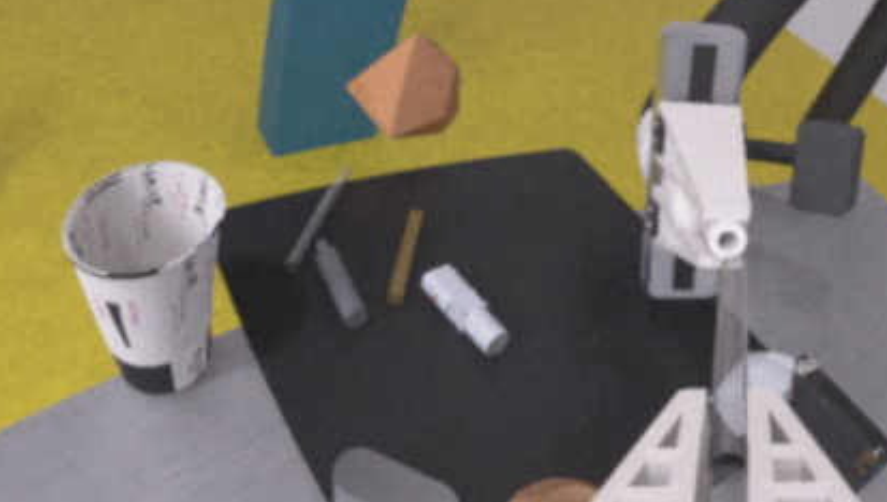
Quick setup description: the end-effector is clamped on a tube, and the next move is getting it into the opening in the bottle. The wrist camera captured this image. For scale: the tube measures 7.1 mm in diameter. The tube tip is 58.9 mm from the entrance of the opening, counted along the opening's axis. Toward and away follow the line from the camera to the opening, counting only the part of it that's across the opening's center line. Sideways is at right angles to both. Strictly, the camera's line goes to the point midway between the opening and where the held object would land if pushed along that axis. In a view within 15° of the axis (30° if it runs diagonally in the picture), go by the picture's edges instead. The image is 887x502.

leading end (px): [733, 265]
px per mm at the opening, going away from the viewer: 2.5
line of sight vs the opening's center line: 21°
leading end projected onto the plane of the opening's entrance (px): [706, 211]
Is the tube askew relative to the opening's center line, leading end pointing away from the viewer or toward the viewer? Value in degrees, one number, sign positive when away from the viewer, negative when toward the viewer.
+5
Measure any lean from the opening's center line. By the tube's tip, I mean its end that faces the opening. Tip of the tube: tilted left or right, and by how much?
Right by 9°
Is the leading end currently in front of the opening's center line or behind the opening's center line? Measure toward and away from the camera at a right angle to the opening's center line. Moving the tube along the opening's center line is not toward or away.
in front
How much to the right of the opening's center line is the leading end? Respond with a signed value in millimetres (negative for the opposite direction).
-2
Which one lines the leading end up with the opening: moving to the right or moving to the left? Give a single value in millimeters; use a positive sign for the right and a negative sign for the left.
+2
